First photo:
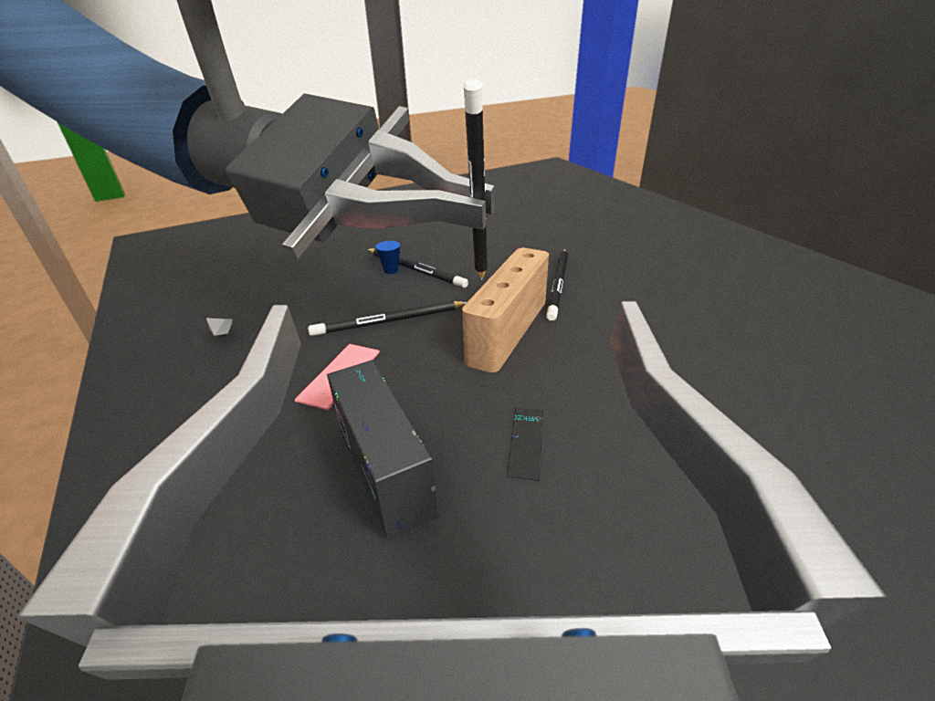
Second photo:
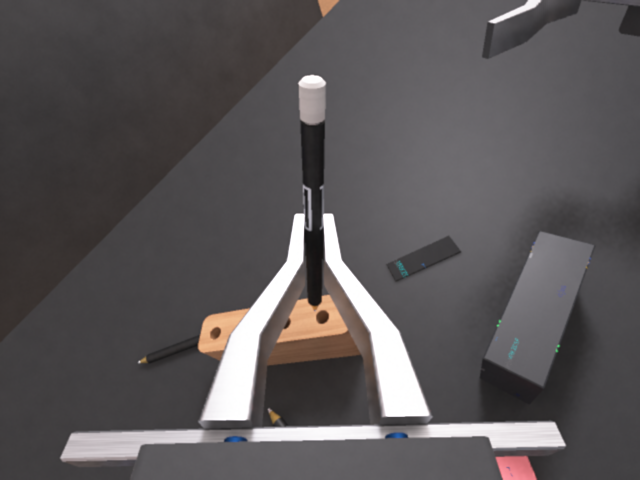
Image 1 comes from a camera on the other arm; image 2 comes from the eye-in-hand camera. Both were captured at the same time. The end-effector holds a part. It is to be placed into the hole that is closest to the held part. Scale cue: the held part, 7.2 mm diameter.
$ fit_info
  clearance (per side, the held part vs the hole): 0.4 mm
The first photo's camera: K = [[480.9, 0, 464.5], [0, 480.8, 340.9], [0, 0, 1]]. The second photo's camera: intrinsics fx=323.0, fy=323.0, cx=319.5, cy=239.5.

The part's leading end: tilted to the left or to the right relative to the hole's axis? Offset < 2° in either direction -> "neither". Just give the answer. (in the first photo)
neither
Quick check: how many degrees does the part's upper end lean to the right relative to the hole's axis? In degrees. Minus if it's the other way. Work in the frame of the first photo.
-1
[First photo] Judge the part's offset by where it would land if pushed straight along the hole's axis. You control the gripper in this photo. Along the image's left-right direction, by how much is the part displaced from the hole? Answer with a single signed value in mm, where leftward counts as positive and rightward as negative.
+3.3 mm
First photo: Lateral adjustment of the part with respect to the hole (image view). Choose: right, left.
Right
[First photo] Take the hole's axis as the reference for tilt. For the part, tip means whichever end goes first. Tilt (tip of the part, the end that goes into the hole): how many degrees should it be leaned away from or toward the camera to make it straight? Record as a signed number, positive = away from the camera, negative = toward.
-21°
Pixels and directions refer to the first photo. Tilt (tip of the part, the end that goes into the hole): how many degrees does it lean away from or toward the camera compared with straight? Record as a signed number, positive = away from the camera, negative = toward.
21°
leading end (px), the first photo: (481, 279)
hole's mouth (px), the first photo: (487, 302)
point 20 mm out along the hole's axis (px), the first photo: (487, 272)
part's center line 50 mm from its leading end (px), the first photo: (478, 212)
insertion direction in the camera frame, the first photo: [0.03, 0.82, 0.58]
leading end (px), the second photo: (314, 311)
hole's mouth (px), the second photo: (322, 317)
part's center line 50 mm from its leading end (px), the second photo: (314, 245)
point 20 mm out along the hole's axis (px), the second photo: (309, 302)
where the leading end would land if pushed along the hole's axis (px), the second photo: (324, 321)
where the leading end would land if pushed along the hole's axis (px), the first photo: (481, 302)
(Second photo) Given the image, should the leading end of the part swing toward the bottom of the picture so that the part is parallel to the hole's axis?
no
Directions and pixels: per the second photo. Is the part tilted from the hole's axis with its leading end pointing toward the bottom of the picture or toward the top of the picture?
down
